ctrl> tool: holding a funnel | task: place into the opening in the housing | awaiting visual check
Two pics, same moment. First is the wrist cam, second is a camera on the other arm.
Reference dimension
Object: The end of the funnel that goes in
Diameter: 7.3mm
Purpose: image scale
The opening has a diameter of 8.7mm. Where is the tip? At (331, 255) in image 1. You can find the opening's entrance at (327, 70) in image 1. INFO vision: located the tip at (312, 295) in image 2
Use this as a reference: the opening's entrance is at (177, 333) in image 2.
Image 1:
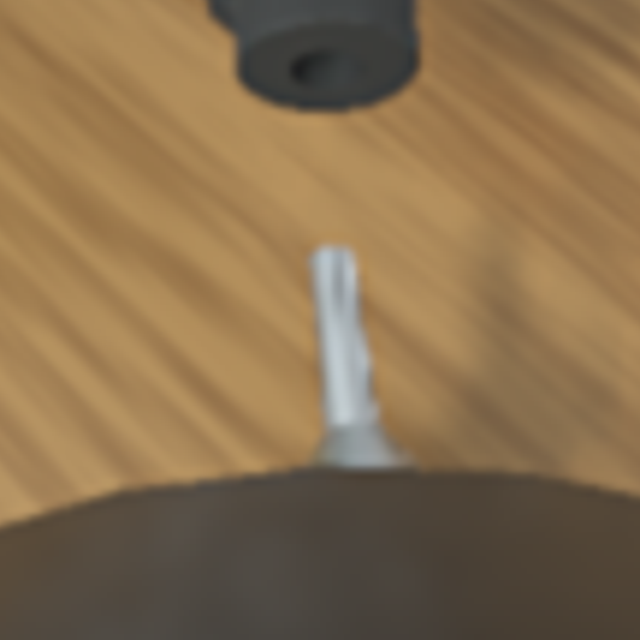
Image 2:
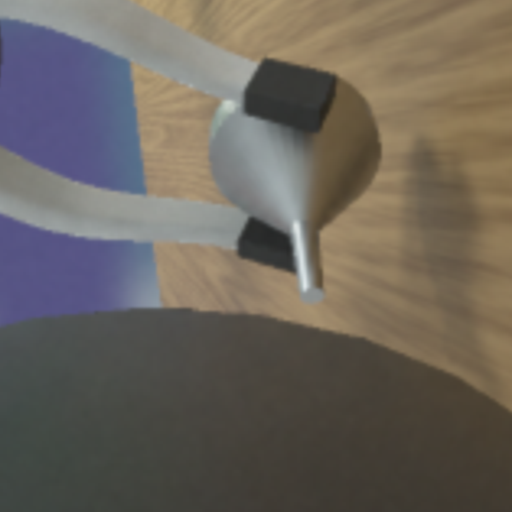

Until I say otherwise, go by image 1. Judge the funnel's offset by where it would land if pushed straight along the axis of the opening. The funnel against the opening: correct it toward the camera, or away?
toward the camera
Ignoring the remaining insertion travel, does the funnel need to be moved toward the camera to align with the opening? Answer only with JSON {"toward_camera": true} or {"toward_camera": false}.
{"toward_camera": true}
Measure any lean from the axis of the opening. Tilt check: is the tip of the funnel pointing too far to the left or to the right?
left
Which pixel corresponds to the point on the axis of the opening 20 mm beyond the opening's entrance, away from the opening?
(332, 233)
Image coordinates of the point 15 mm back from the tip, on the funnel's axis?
(344, 366)
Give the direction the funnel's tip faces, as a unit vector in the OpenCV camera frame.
[-0.12, -0.92, 0.37]
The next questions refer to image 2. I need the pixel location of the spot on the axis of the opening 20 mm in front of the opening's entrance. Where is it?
(176, 267)
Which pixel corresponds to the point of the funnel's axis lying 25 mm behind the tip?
(304, 225)
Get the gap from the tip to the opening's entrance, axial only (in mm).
8.7 mm
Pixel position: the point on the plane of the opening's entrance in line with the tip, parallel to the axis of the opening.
(316, 325)
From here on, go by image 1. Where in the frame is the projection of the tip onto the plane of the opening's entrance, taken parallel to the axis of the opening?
(329, 194)
